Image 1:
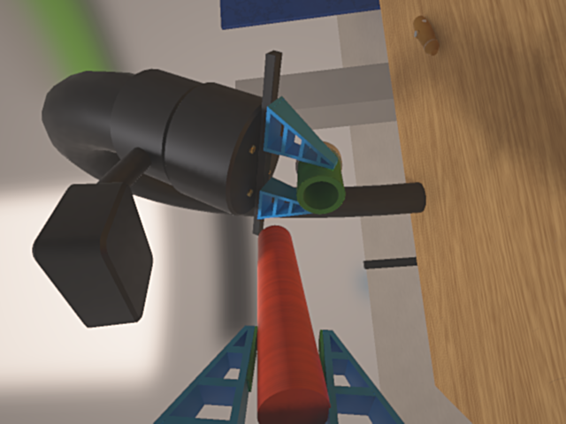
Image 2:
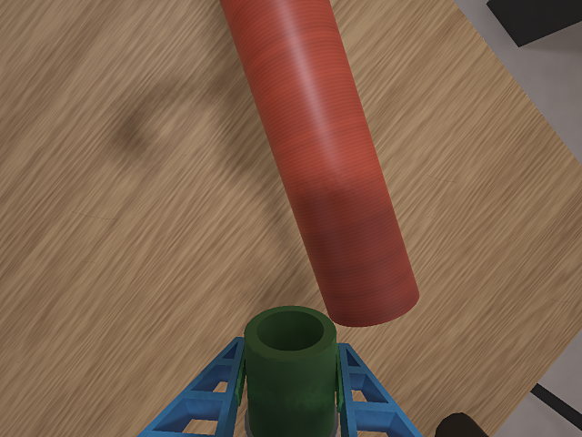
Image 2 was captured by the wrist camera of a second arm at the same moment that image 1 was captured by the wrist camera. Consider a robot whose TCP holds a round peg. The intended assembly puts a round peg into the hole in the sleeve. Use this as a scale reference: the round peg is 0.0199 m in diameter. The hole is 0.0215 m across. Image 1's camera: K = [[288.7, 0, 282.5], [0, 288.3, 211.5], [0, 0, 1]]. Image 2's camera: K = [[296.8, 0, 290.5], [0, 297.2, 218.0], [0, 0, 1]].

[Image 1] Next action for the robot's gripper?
Tilt the round peg's back end 8° left and 18° farther from the camera, pivoting on its tip. Move the round peg 26.4 mm right and 15.9 mm closer to the camera. Then push it straight in.
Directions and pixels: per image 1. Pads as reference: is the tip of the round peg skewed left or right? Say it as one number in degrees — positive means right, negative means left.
-8
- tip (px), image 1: (274, 240)
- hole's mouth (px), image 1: (320, 196)
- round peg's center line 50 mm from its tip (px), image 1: (281, 295)
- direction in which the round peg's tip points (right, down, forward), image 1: [-0.08, -0.38, 0.92]
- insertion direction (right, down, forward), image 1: [0.06, -0.64, 0.76]
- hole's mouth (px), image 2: (290, 328)
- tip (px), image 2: (371, 301)
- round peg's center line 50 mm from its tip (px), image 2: (297, 75)
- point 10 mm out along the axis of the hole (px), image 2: (289, 300)
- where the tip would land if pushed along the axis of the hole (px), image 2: (367, 389)
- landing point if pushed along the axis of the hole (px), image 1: (277, 214)
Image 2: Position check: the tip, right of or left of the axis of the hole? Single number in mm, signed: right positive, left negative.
+21.0
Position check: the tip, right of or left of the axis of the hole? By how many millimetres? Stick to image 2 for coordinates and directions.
right, 21.0 mm
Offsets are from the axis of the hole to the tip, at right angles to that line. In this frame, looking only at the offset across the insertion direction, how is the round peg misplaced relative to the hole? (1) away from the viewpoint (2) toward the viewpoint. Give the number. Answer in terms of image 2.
2
